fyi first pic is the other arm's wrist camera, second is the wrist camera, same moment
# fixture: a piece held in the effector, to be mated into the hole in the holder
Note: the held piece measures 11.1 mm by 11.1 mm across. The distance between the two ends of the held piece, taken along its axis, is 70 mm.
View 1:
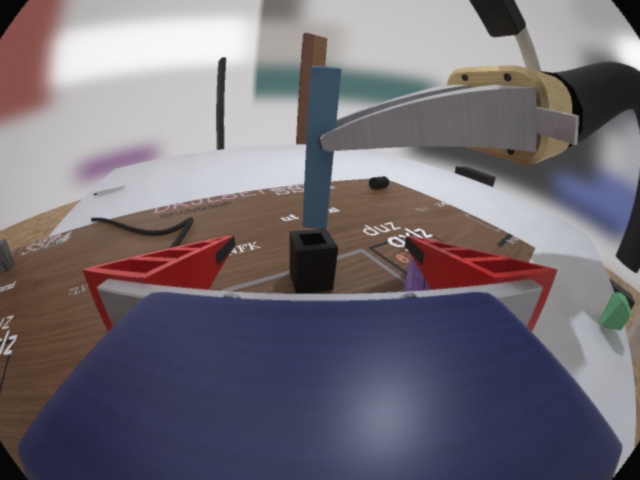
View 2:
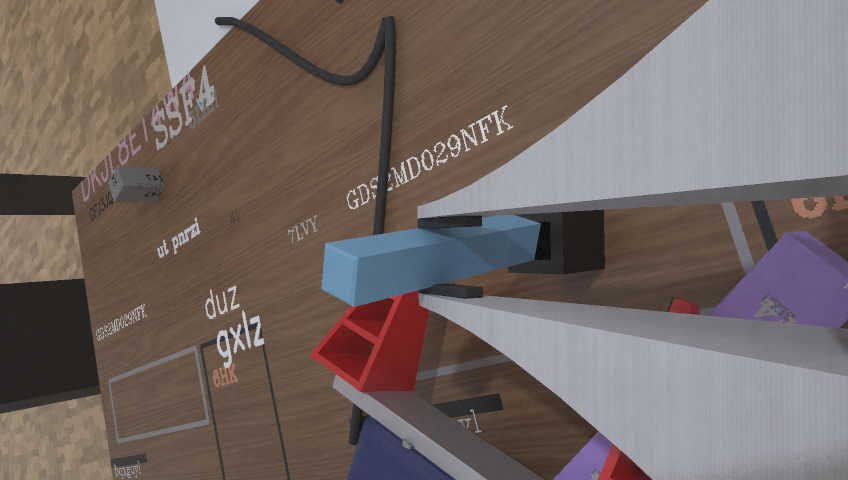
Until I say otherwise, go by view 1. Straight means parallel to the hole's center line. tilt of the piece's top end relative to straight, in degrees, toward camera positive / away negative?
+5.6°
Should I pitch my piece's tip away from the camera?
No.
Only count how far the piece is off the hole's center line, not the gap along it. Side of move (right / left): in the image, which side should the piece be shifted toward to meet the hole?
Left
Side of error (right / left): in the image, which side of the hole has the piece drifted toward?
Right
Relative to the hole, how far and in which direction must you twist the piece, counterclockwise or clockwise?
Twist it 16.9° counterclockwise.
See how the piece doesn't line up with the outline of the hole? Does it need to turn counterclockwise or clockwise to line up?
counterclockwise
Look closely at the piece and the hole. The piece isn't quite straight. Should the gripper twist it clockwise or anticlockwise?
anticlockwise
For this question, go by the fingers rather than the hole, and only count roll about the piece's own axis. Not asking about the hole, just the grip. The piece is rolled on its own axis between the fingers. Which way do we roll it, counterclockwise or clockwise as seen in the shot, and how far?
Counterclockwise, 17.0°
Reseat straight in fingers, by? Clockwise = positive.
-17.0°
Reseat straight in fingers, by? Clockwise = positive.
-17.0°
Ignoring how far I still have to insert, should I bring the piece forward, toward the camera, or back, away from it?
I should bring it forward.
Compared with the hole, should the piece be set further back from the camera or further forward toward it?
Further forward
